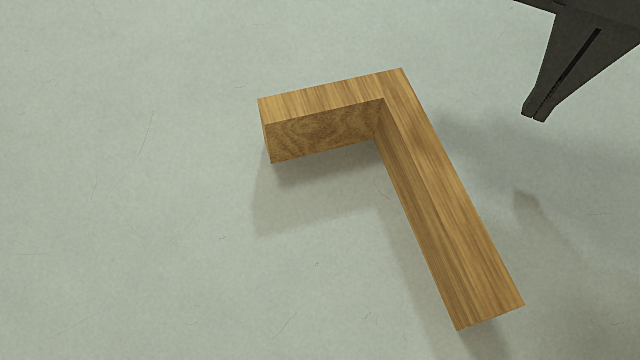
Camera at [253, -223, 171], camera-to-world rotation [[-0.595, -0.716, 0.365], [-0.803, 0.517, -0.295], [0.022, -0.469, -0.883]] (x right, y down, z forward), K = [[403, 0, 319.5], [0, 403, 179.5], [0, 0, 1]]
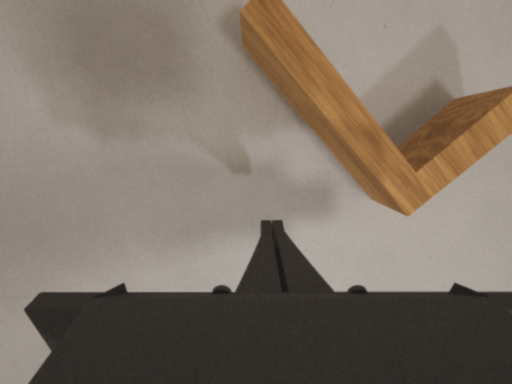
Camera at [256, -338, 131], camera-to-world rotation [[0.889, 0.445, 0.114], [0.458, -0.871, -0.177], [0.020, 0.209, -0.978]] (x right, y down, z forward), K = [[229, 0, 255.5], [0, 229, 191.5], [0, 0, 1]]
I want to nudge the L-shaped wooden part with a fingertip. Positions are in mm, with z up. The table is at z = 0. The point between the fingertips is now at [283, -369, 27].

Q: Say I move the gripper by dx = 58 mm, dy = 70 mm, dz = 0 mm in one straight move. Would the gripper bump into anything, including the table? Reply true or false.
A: true

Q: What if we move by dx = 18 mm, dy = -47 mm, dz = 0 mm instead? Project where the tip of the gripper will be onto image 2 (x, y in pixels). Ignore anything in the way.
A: [258, 317]

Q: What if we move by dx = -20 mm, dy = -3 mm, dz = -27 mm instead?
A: [235, 200]
